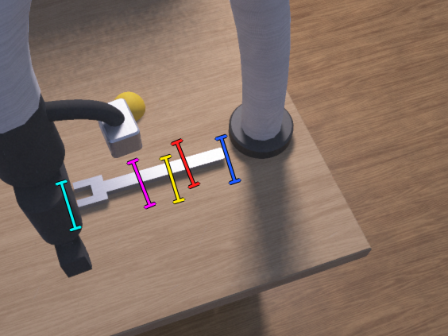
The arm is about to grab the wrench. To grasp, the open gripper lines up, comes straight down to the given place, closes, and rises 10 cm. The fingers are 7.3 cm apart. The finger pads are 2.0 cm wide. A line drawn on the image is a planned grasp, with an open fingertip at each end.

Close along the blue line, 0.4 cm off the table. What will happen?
It swings in the fingers, since they grip too far from its center of mass.
